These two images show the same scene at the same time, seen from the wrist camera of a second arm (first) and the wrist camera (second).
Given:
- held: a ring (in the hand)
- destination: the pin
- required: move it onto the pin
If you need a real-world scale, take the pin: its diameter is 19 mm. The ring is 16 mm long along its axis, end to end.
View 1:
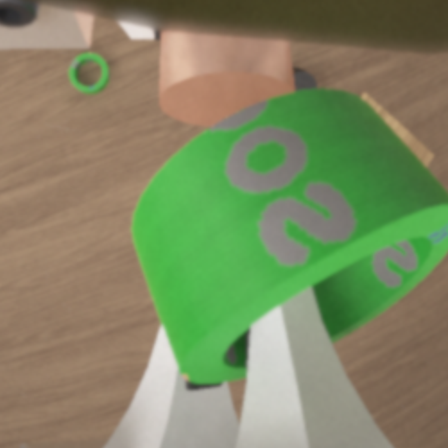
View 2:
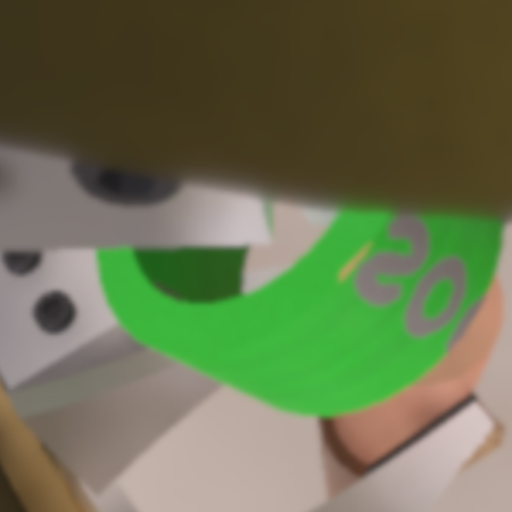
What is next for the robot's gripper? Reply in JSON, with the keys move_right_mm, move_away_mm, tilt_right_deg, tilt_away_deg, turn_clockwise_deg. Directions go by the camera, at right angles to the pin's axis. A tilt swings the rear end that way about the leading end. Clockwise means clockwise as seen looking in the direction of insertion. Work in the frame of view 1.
{"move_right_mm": -4.2, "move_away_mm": 6.4, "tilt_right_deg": -22, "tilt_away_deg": 23, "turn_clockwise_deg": 0}
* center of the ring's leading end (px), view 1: (265, 196)
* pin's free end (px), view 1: (227, 103)
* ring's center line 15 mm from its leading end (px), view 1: (329, 305)
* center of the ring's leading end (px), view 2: (345, 250)
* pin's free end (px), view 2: (416, 301)
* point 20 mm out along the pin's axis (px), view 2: (433, 209)
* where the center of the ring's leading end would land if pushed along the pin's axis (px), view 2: (345, 312)
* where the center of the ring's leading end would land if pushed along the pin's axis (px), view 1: (258, 81)

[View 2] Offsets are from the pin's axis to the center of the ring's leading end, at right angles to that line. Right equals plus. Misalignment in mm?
-7.4 mm
